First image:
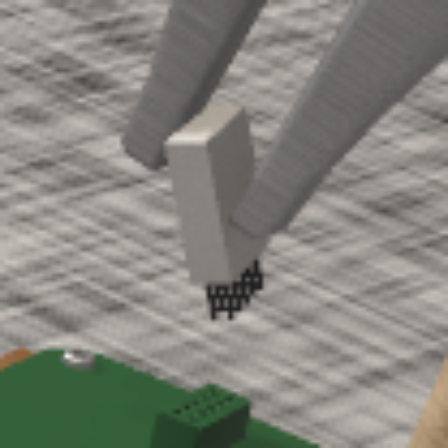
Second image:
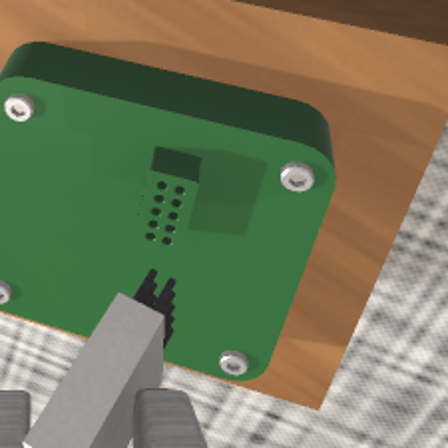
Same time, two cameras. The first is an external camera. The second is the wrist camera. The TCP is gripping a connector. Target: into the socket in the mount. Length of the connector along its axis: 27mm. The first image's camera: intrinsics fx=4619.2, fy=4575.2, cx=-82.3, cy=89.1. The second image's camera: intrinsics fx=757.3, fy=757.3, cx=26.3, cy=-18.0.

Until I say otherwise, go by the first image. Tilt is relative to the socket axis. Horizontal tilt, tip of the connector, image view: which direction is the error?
Right
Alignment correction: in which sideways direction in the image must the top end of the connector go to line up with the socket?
Right
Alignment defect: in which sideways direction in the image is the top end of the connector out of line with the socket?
Left
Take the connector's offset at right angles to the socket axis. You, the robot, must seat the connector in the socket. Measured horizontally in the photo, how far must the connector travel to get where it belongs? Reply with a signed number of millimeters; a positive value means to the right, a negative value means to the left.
-1.4 mm
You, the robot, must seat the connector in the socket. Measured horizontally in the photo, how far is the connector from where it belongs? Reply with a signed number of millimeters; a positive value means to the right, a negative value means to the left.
+1.4 mm
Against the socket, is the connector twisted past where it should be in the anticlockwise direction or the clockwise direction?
anticlockwise
